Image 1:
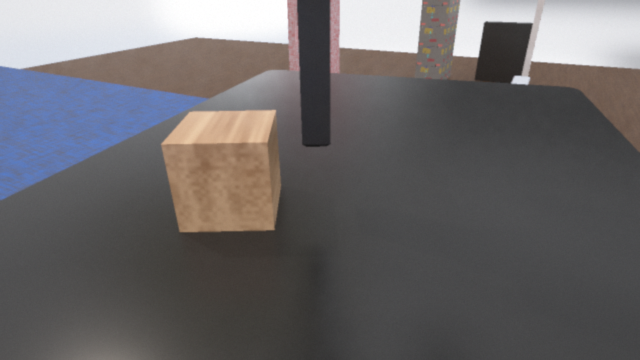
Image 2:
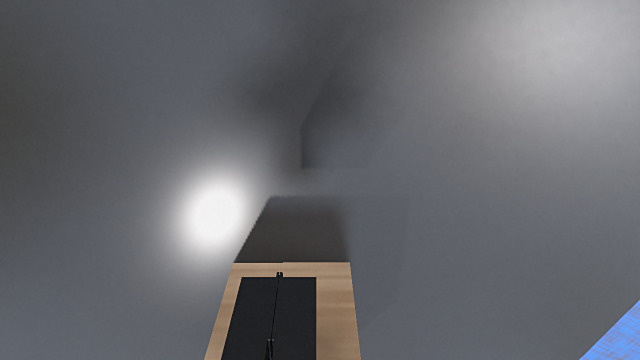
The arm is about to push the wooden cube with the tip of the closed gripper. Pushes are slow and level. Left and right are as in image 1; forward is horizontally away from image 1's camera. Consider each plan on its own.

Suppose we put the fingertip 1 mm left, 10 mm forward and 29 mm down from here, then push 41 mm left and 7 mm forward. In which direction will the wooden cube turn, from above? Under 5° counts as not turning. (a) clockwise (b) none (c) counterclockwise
c

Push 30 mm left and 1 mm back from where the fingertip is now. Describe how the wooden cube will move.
It slides along with almost no turn.

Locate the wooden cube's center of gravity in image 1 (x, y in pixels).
(230, 168)

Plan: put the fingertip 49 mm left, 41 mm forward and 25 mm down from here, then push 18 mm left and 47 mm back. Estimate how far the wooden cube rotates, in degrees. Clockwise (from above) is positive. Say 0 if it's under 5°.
-49

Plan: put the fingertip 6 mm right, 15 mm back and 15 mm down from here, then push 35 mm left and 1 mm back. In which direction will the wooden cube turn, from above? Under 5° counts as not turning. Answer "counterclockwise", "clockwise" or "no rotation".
clockwise

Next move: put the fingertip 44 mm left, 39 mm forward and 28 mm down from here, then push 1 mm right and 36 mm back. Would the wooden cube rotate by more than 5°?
No

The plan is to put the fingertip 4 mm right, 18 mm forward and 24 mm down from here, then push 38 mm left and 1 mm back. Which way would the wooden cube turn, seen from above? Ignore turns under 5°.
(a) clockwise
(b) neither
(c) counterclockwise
c

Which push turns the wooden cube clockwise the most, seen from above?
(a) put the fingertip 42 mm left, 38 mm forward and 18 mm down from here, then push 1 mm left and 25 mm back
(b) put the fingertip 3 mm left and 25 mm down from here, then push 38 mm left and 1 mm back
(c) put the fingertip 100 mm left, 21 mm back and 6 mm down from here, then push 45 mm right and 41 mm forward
(c)

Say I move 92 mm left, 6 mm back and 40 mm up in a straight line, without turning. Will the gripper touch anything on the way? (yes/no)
yes

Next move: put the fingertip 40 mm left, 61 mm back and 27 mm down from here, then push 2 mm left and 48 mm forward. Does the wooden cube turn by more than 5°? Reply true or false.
false

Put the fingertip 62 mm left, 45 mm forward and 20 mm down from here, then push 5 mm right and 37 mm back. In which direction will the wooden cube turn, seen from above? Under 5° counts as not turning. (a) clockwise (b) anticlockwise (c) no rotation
b

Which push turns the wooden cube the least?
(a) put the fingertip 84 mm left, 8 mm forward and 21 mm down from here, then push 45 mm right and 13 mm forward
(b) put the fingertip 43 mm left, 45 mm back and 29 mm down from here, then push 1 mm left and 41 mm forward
(b)

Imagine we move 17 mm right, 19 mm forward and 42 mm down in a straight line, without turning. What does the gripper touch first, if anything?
The table
